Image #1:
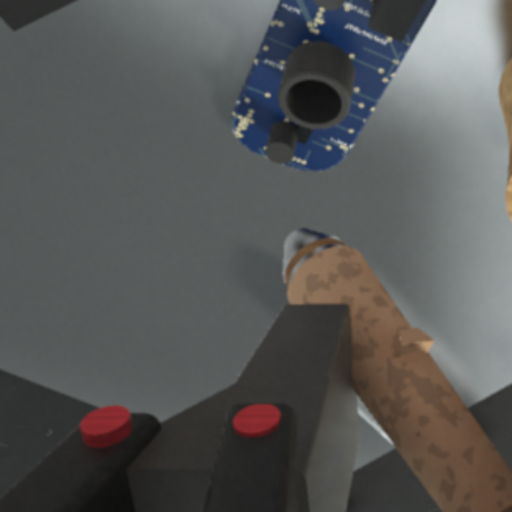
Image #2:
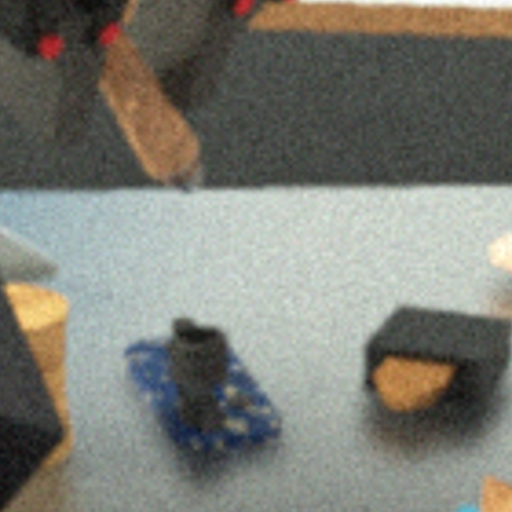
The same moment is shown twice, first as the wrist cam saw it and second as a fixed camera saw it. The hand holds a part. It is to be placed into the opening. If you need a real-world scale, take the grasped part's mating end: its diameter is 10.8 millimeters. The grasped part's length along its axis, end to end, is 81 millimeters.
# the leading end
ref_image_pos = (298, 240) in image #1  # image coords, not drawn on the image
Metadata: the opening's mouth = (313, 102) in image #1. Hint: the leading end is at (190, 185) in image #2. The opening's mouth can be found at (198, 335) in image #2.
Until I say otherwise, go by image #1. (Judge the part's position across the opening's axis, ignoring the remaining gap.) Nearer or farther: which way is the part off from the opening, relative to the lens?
Nearer
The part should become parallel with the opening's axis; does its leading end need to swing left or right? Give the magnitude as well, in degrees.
Right, 32 degrees
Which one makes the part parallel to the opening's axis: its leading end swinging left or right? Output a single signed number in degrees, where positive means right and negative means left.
+32
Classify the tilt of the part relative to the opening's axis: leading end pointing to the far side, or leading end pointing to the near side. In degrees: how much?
Far side, 11 degrees
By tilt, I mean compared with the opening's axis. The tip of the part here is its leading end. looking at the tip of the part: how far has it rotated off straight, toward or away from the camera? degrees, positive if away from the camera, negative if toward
+11°
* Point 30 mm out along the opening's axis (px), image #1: (290, 210)
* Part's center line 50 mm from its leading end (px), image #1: (475, 489)
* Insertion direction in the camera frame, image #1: [0.01, -0.68, 0.73]
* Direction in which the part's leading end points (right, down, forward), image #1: [-0.55, -0.56, 0.62]
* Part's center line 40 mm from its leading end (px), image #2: (113, 58)
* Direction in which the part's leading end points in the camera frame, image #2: [0.42, 0.56, 0.72]
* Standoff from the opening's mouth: 37.4 mm
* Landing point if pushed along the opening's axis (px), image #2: (192, 338)
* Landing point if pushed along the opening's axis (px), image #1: (326, 100)
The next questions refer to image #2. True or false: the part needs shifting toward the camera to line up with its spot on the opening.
False
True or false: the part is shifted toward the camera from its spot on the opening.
True
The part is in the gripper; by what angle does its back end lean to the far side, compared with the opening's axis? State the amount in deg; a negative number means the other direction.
-25
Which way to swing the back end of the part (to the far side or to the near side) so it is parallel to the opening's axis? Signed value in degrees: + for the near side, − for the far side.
-25
